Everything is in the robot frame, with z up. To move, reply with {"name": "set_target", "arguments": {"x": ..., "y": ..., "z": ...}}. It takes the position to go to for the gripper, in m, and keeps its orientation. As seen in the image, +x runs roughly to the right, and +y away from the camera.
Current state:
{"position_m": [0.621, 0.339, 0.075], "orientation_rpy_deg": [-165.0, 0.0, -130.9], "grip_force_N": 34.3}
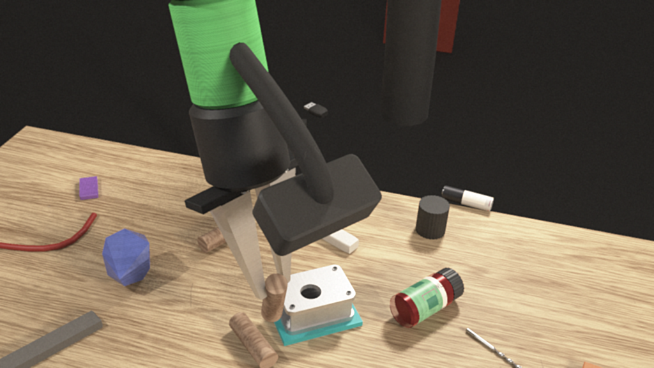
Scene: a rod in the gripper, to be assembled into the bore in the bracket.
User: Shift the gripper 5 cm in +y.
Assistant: {"name": "set_target", "arguments": {"x": 0.621, "y": 0.389, "z": 0.075}}

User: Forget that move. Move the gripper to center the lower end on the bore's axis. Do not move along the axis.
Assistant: {"name": "set_target", "arguments": {"x": 0.648, "y": 0.373, "z": 0.075}}
